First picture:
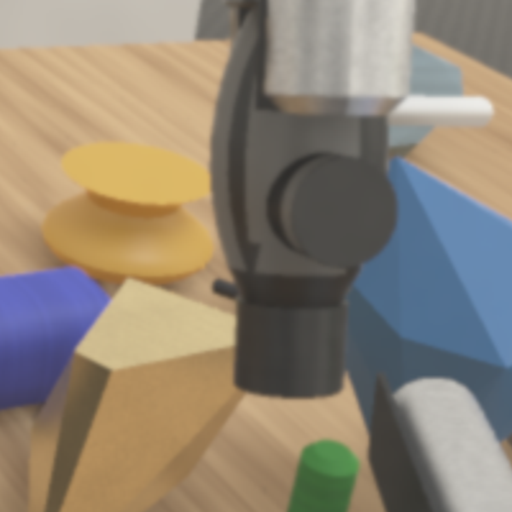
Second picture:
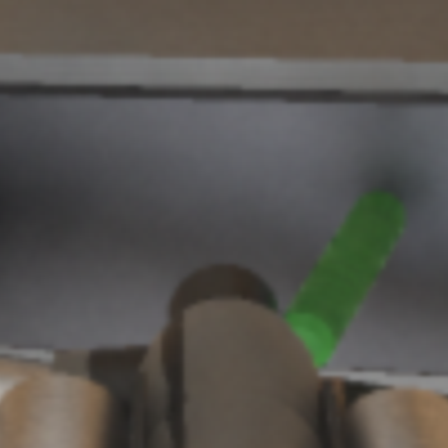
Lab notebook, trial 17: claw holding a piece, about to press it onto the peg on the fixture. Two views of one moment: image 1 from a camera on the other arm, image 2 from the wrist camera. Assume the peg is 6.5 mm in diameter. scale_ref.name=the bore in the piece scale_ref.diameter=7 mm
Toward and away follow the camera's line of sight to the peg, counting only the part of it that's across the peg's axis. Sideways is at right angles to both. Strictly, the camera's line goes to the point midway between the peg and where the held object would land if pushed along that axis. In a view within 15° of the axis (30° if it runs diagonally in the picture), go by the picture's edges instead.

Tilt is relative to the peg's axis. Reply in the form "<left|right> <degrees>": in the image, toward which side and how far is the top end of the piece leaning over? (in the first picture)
left 10

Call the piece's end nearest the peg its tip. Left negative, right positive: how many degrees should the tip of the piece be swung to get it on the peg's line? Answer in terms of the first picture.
-10°

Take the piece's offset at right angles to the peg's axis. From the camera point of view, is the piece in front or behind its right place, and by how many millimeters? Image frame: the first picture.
In front, 7.1 mm

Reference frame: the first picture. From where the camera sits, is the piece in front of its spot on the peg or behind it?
in front

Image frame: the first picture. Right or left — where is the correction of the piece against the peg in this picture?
Right

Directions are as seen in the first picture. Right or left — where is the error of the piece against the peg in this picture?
Left

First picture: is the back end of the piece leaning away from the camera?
yes

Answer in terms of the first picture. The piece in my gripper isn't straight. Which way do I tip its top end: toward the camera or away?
Toward the camera.

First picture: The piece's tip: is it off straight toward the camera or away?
Toward, by 17°.
